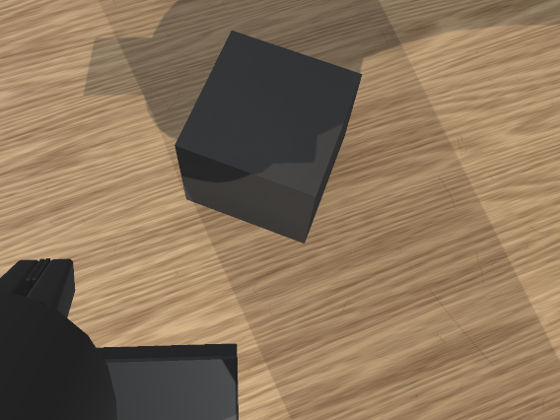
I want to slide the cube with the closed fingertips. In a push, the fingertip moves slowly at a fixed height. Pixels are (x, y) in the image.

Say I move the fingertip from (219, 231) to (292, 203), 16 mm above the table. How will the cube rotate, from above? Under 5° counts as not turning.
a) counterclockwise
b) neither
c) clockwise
a
